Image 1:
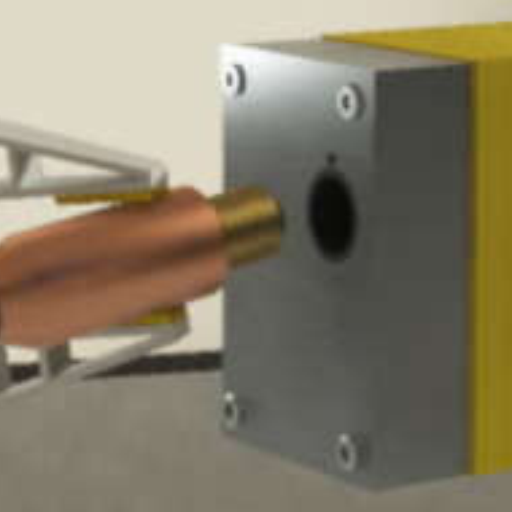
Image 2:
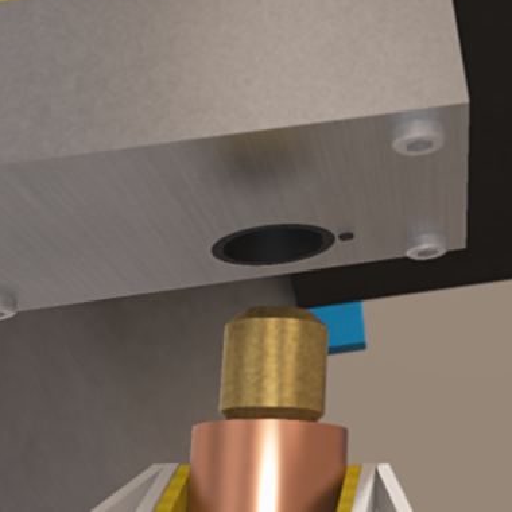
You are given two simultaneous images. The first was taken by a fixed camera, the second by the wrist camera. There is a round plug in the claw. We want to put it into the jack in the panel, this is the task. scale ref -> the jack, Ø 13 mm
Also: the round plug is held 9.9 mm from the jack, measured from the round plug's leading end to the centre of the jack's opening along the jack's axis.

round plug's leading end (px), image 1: [270, 218]
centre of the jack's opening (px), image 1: [332, 215]
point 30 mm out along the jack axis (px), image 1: [168, 234]
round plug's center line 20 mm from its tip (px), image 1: [163, 250]
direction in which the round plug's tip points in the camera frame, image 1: [0.73, -0.17, 0.66]
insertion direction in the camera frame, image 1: [0.76, -0.02, 0.64]
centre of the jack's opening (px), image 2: [273, 245]
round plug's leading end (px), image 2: [278, 313]
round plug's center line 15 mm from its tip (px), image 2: [270, 438]
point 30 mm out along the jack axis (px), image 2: [295, 483]
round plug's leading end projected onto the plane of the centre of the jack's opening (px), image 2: [271, 237]
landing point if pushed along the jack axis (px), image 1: [322, 212]

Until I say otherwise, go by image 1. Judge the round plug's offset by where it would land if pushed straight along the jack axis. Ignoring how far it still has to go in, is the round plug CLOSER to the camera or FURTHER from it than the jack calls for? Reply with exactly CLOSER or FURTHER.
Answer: FURTHER

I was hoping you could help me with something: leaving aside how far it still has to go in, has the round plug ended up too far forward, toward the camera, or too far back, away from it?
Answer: back

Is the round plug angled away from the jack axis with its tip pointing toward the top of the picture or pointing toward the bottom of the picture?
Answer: up

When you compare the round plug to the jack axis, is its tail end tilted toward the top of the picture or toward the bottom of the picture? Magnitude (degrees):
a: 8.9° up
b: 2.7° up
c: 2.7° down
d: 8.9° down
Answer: d

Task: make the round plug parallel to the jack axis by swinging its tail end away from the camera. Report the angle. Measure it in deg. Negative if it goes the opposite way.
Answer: 0.6
